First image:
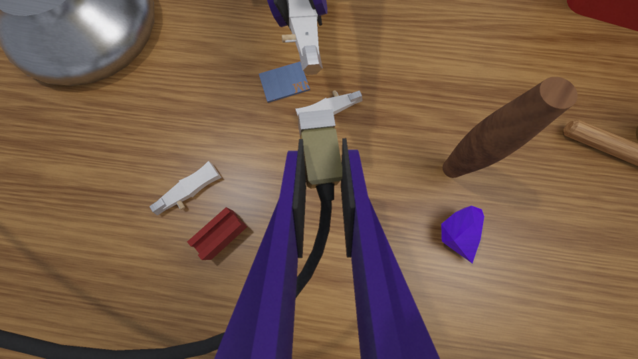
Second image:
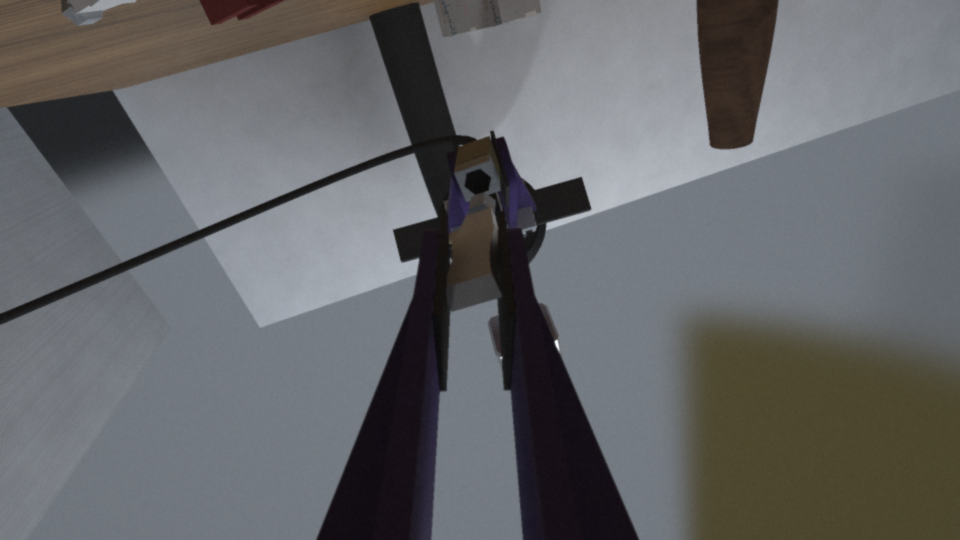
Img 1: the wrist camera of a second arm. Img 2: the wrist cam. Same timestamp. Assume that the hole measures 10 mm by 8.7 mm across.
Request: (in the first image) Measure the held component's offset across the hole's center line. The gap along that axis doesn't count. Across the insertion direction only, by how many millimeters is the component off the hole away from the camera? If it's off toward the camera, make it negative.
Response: +1.5 mm

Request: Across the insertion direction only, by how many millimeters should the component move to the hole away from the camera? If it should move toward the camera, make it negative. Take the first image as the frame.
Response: -1.5 mm

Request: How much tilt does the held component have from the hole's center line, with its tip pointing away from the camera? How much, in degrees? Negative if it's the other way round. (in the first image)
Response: -3

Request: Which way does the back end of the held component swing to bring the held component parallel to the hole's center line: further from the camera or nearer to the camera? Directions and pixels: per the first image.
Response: Nearer

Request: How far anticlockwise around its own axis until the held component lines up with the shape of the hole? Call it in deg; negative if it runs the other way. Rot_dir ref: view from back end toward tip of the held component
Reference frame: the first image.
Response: -2

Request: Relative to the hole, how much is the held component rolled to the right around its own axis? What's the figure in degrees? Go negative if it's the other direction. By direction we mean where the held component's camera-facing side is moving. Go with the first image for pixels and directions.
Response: 2

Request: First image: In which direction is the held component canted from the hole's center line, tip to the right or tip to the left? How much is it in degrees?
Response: Right, 2°

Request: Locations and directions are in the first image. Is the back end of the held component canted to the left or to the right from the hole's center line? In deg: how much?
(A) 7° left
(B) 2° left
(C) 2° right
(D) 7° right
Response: B
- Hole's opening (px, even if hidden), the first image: (314, 117)
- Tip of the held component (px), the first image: (312, 69)
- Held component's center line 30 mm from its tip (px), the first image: (300, 9)
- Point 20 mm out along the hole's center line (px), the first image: (307, 70)
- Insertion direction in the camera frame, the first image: [0.15, 0.97, -0.18]
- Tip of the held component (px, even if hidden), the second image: (482, 204)
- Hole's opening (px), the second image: (477, 182)
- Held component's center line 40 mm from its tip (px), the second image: (472, 277)
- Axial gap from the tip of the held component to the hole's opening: 21.2 mm
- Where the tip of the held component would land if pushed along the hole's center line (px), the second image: (482, 176)
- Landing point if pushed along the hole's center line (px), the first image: (320, 117)
